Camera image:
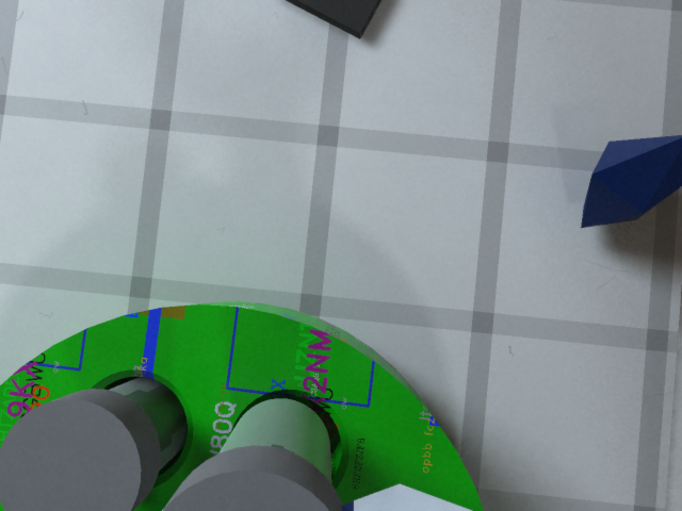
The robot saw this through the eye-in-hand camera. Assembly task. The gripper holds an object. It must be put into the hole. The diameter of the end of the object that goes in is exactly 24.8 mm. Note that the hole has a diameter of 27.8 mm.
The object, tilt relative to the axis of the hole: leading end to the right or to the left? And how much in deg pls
Left, 2°

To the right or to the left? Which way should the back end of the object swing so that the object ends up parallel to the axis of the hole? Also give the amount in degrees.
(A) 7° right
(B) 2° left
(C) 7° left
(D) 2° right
B

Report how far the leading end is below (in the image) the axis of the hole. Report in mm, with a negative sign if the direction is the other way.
-2.8

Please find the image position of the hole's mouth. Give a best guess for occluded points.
(288,450)

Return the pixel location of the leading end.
(280,447)

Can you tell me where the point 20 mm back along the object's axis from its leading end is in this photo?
(274,471)

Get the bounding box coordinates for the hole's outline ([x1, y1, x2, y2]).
[235, 397, 341, 504]

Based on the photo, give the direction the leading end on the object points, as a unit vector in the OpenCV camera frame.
[-0.02, 0.05, 1.00]

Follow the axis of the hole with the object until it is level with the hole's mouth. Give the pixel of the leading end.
(284,439)
